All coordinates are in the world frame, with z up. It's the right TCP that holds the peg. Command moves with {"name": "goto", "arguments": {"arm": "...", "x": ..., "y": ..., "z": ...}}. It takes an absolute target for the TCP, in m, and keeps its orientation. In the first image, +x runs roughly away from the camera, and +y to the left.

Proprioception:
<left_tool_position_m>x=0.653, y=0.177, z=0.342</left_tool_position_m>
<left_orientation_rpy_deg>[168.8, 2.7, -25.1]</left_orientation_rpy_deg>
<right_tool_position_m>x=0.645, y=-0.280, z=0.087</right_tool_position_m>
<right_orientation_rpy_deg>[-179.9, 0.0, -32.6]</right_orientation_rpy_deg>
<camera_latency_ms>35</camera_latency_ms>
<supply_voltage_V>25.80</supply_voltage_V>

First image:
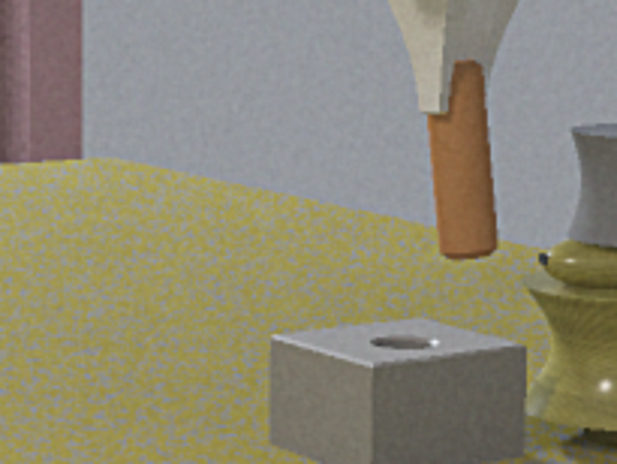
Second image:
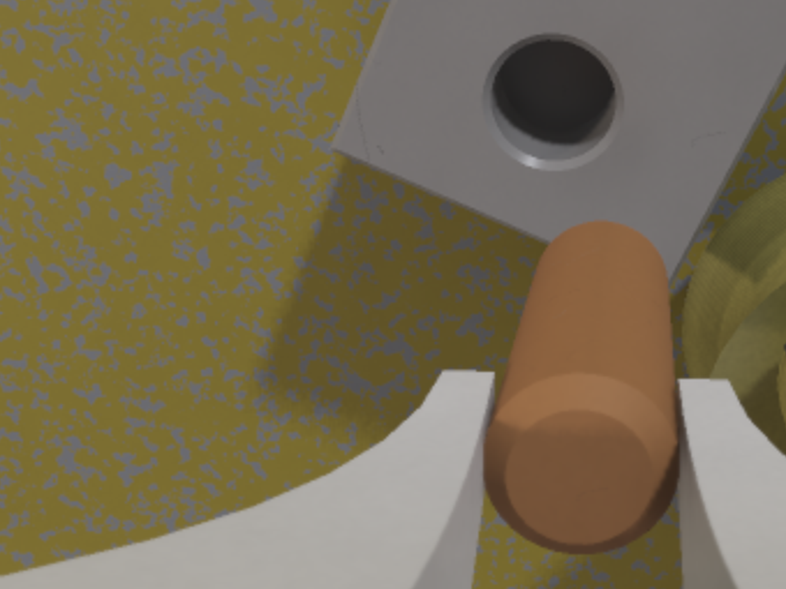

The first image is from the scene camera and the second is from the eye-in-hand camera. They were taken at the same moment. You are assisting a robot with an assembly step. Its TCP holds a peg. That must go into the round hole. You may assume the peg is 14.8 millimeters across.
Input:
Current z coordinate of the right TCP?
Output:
0.087
